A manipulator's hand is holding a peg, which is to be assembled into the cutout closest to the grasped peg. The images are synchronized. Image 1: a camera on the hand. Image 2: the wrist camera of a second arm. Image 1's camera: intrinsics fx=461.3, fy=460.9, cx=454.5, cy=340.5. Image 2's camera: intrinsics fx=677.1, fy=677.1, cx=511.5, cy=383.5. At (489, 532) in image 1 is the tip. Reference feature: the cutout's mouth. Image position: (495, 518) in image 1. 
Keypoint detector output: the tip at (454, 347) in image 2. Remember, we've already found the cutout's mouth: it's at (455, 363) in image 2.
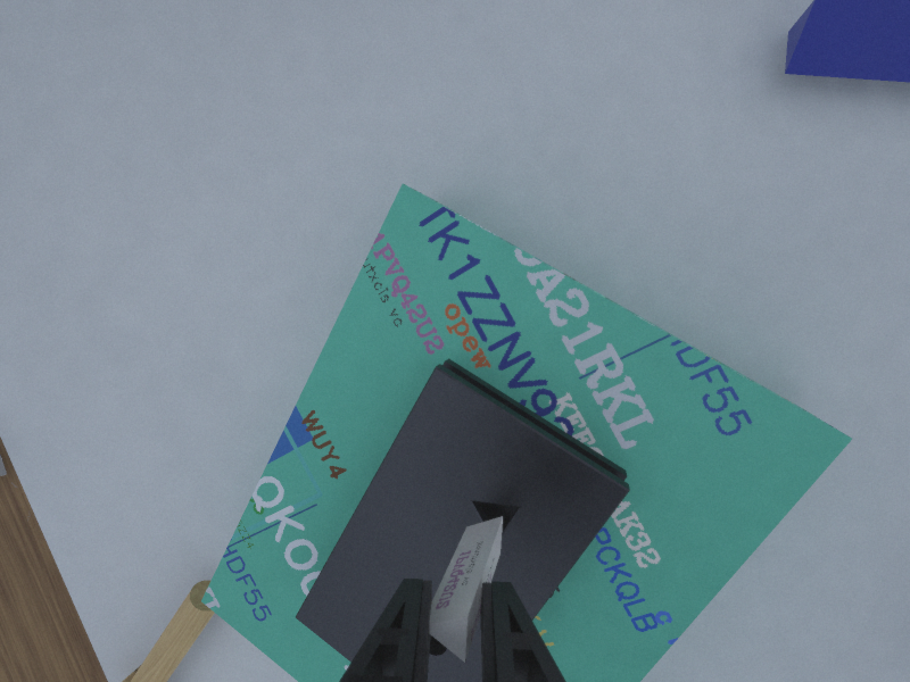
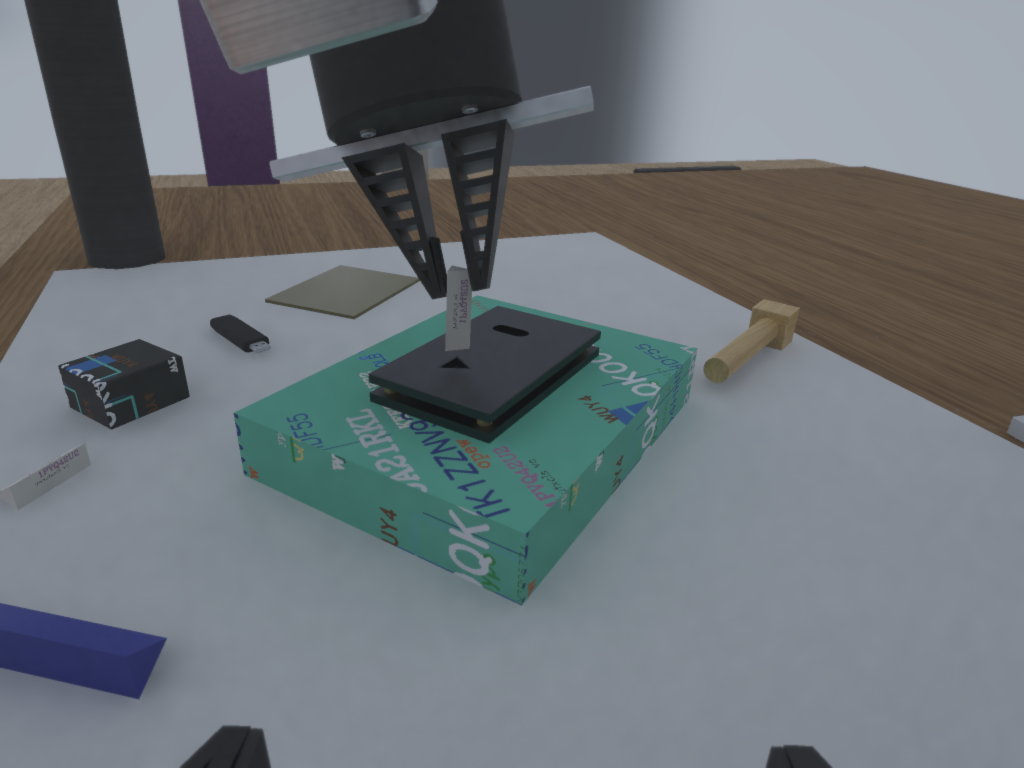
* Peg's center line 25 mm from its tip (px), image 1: (457, 618)
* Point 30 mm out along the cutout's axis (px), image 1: (462, 603)
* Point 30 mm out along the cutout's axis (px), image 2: (454, 284)
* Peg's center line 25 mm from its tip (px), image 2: (457, 278)
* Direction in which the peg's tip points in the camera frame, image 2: [-0.06, 0.92, 0.38]
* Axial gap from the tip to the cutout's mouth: 6.6 mm
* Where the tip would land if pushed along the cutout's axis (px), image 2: (454, 364)
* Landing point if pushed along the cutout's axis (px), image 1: (495, 517)
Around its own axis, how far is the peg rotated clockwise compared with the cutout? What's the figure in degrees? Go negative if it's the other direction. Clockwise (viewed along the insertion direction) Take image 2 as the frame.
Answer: -26
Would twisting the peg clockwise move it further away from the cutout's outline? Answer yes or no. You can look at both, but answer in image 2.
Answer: No
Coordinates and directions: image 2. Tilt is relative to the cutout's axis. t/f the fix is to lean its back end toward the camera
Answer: true
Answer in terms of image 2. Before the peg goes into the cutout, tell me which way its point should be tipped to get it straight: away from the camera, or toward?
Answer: Away
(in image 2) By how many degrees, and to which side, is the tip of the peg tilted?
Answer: 2° to the left
